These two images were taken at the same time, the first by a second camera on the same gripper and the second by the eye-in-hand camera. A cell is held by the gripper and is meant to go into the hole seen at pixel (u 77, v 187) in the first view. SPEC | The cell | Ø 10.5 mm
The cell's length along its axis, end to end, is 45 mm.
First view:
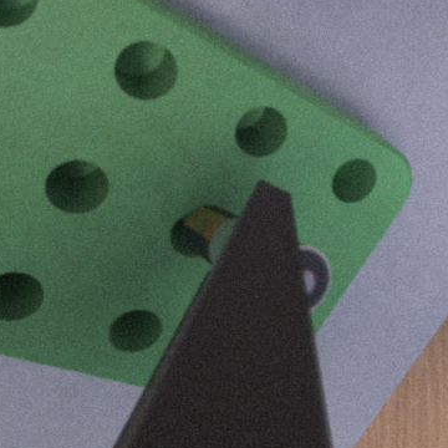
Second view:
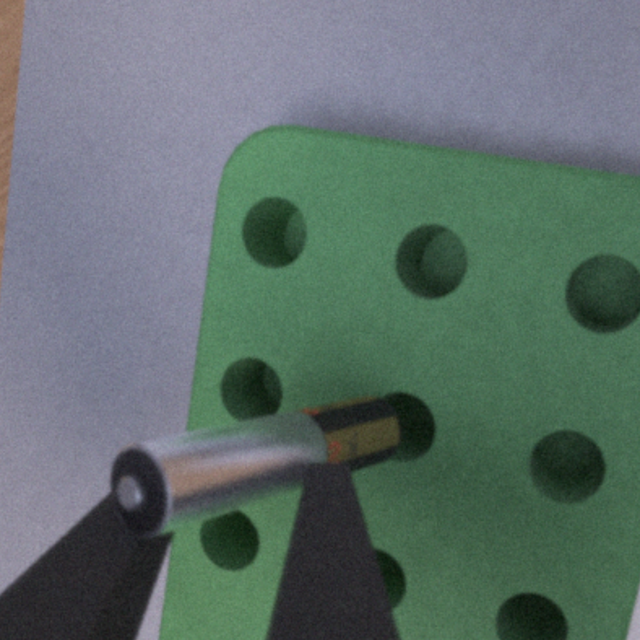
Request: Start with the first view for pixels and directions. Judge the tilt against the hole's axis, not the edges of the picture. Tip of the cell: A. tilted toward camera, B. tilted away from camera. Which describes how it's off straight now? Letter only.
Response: B
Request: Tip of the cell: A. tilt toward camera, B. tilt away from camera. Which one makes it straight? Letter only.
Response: A
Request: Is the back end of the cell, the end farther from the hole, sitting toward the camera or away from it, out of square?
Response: Toward the camera
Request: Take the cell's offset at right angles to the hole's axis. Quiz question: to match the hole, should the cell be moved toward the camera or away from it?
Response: Toward it
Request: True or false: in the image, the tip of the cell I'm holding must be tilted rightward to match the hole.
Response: True
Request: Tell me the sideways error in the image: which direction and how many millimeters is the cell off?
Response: Right, 21.4 mm
